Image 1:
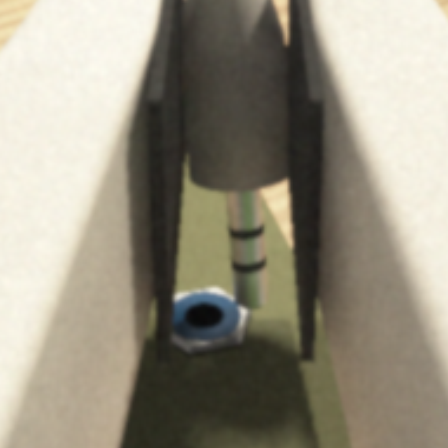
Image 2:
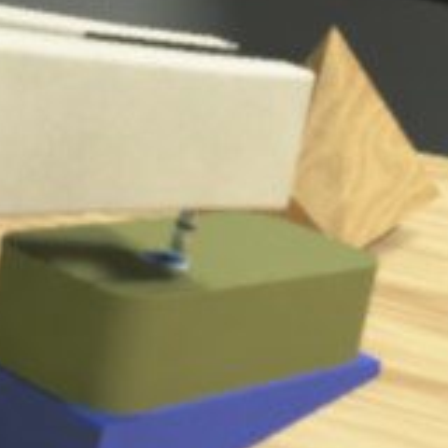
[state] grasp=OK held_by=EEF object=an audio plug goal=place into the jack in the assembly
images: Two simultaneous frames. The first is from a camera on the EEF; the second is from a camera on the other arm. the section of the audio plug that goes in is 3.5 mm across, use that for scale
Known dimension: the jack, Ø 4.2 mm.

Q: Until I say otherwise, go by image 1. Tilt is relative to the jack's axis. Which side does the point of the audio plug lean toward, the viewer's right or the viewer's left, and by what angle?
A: The viewer's right, 4°
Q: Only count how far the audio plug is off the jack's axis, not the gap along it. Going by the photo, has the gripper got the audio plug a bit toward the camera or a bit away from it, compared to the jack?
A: A bit toward the camera, 1 mm.
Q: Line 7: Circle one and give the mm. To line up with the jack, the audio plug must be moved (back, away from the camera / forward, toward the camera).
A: Back, away from the camera, 1 mm
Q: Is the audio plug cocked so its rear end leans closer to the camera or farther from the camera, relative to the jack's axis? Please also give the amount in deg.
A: 12° farther
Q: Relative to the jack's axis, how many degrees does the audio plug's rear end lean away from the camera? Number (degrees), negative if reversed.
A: 12
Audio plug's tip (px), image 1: (251, 304)
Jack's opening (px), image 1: (204, 315)
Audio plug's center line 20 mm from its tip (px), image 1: (236, 113)
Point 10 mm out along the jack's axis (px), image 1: (202, 235)
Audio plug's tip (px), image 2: (177, 251)
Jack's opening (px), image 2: (165, 257)
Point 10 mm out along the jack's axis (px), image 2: (176, 202)
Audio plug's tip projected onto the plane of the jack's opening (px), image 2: (174, 266)
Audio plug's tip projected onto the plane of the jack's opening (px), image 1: (251, 324)
